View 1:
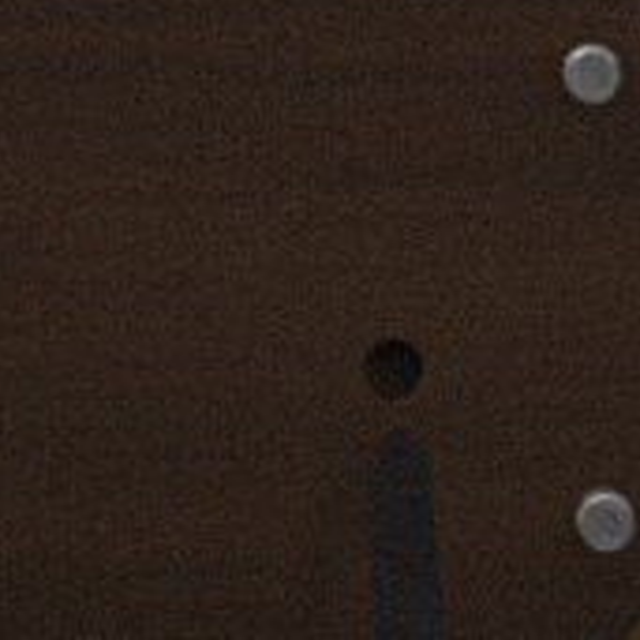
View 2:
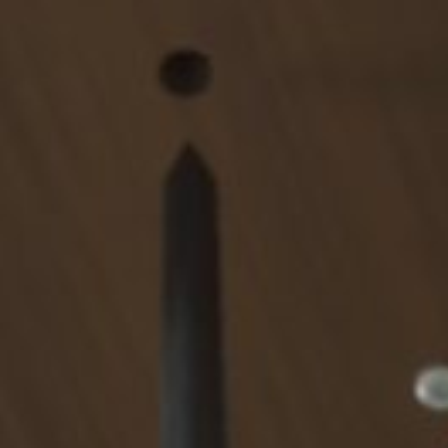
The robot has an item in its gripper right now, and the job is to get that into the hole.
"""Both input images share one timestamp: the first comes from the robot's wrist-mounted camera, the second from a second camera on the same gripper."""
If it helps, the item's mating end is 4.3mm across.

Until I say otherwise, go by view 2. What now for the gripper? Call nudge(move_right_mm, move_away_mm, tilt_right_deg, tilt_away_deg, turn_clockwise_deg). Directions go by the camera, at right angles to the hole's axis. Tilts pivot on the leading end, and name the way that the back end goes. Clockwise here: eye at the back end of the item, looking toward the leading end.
nudge(0.0, 0.1, 0, 0, 0)
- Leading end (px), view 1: [397, 430]
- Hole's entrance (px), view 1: [393, 370]
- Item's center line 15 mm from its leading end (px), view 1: [402, 523]
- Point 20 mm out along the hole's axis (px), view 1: [398, 481]
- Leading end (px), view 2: [188, 144]
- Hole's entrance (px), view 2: [187, 74]
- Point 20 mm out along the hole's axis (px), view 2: [190, 205]
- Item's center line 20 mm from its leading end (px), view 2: [191, 296]
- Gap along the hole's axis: 11.4 mm
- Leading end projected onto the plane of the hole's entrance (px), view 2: [187, 73]
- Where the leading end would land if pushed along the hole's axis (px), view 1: [395, 371]
